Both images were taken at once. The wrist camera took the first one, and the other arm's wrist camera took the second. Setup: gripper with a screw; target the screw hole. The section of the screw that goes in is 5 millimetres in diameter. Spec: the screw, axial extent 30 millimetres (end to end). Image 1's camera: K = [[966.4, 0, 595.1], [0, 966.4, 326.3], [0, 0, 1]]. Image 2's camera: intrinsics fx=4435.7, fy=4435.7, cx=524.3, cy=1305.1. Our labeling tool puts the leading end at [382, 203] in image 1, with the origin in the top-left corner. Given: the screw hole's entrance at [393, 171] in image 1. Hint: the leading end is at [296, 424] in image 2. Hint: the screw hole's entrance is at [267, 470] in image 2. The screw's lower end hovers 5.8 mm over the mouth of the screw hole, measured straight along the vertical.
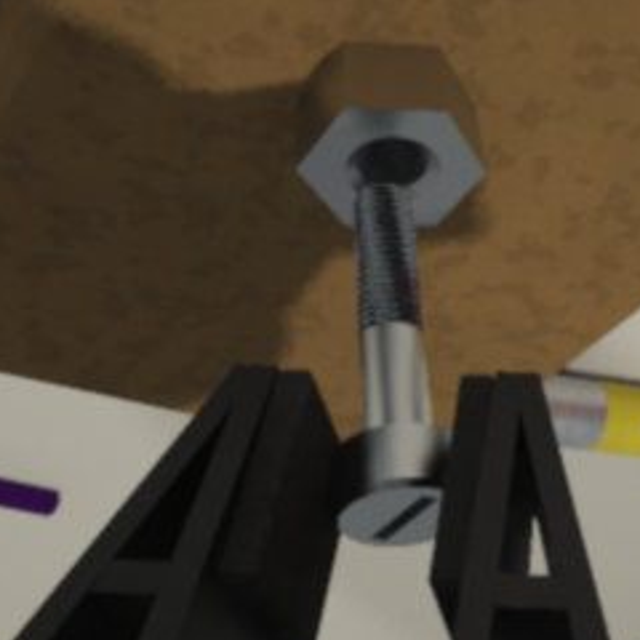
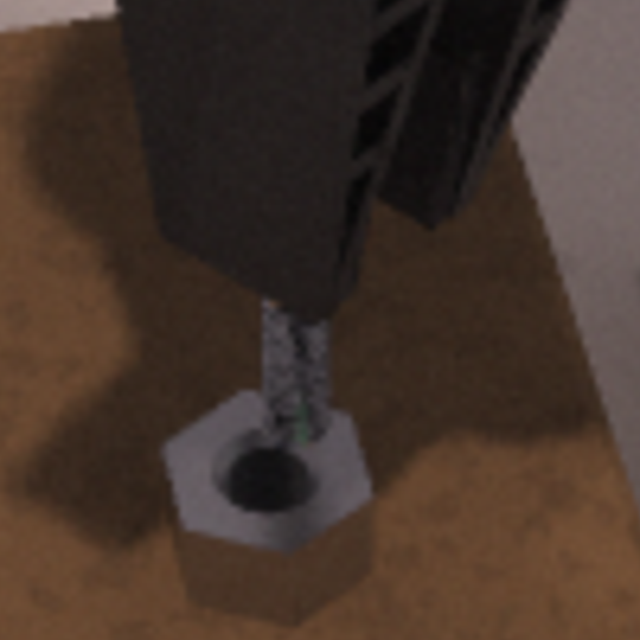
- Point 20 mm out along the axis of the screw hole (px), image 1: [407, 354]
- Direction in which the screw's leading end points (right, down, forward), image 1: [-0.18, -0.79, 0.59]
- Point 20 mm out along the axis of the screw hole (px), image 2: [258, 282]
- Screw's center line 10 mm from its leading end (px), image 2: [296, 332]
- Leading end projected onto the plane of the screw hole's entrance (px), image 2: [298, 476]
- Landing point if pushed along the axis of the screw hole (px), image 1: [379, 154]

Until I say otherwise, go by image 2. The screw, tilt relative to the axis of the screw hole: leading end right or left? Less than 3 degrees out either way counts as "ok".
ok

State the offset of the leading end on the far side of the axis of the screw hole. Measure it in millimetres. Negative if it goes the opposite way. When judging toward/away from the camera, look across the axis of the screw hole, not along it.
-1

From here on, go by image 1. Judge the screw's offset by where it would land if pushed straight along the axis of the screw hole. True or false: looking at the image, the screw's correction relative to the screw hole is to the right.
True

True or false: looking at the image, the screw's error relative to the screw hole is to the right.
False

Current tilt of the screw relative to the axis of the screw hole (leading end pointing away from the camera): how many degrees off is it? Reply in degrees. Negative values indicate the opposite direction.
2.2

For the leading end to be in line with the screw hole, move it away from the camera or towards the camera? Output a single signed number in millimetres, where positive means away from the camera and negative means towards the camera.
2
